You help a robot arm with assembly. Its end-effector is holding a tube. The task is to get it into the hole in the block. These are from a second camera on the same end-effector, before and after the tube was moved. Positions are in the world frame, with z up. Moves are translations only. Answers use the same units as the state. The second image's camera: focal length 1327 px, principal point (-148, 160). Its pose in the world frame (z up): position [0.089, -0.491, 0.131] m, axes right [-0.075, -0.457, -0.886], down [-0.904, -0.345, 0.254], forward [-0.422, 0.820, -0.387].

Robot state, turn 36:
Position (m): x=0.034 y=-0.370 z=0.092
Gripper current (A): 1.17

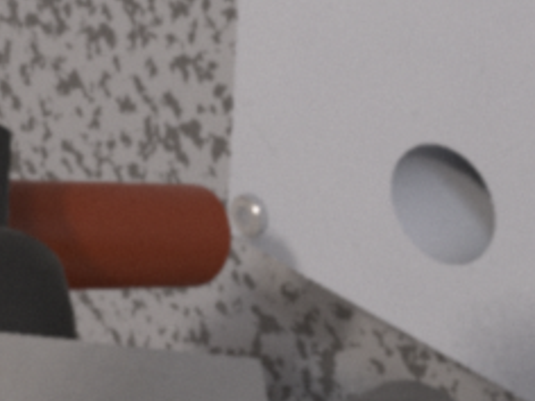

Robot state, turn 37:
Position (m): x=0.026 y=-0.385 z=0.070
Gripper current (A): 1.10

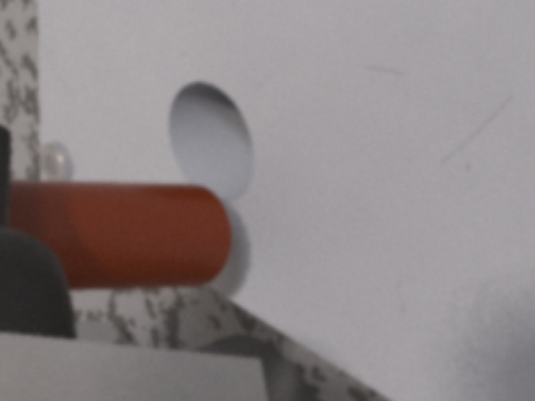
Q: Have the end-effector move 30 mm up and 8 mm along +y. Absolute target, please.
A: x=0.026 y=-0.377 z=0.100
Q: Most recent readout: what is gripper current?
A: 1.10 A
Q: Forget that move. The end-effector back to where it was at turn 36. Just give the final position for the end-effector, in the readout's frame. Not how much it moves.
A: x=0.034 y=-0.370 z=0.092
